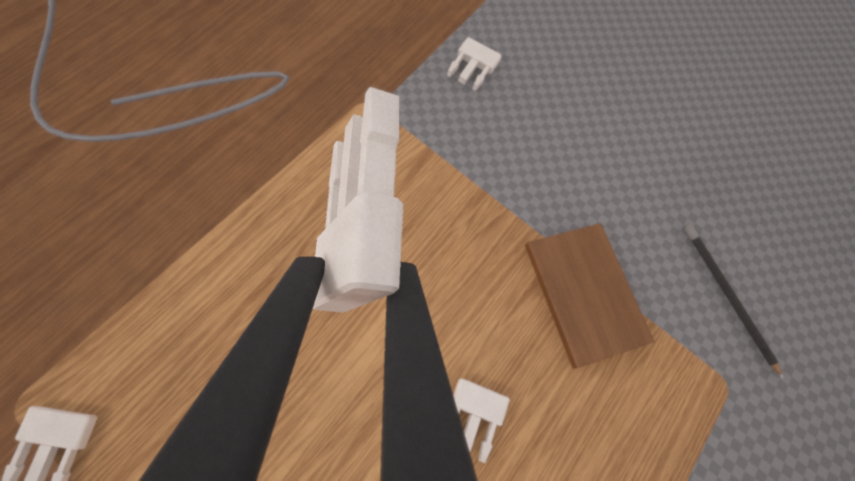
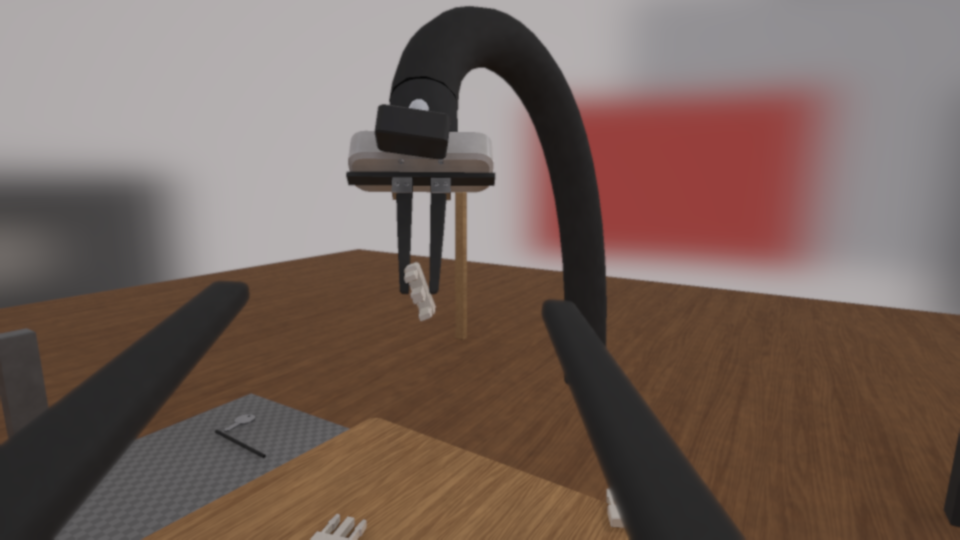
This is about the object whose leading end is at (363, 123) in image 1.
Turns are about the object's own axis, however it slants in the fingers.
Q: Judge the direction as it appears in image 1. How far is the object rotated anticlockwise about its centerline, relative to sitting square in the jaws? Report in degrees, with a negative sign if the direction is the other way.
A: -19.8
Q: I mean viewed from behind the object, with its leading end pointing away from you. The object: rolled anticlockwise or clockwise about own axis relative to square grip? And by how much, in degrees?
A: 19.8° clockwise
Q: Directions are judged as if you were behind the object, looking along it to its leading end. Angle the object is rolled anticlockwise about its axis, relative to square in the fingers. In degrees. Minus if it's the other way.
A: -19.8
